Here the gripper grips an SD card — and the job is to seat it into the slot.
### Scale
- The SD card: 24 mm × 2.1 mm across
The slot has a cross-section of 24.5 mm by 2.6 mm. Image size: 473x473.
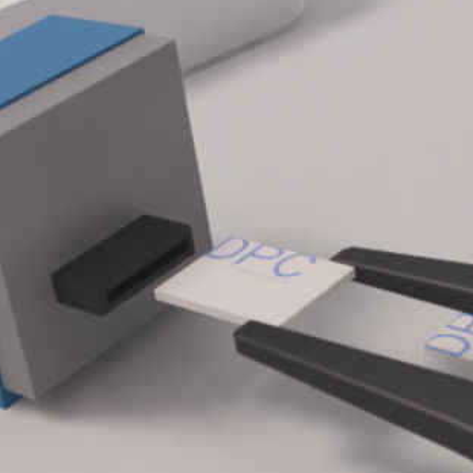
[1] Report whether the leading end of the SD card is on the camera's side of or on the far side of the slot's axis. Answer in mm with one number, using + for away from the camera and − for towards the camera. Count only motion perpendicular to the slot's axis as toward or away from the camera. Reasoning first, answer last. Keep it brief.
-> Leading end at (193, 266), slot at (148, 270)
Gap along the axis ≈ 7.5 mm
Pushed straight in, it lands at (167, 259)
Its miss has a component of 14.6 px away from the camera
Scale that way ≈ 3.22 px/mm
Offset = 14.6 / 3.22 = 4.5 mm
=> 4.5
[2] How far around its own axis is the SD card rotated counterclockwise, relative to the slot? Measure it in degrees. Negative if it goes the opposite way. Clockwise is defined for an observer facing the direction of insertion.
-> 0
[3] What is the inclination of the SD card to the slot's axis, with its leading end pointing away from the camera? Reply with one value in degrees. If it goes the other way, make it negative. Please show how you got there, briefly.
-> Leading end at (193, 266)
30 mm back along its center line: (309, 299)
If it were straight, that would be at (310, 299)
The difference has a component of 0.3 px towards the camera
At about 3.06 px/mm, that's 0.3 / 3.06 = 0.1 mm
Its tail end leans asin(0.1 / 30) = 0° that way
=> 0
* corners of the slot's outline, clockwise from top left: (106, 293), (187, 238), (189, 249), (108, 304)
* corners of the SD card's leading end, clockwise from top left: (153, 289), (230, 236), (232, 244), (155, 298)
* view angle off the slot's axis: 48 deg
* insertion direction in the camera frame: [-0.73, -0.20, 0.65]
